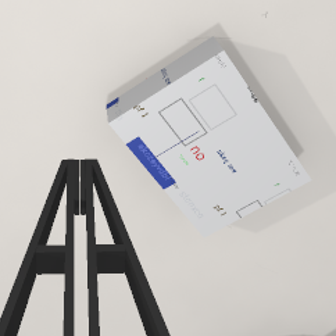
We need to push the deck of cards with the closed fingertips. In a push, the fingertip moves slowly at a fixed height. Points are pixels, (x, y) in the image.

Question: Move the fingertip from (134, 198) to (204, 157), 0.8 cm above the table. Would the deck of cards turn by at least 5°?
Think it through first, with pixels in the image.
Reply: In the image, it goes mostly right.
The center of mass is at (208, 142).
The push's line passes below the center of mass.
Pushing right, below the center of mass, turns it counterclockwise.
Answer: Yes
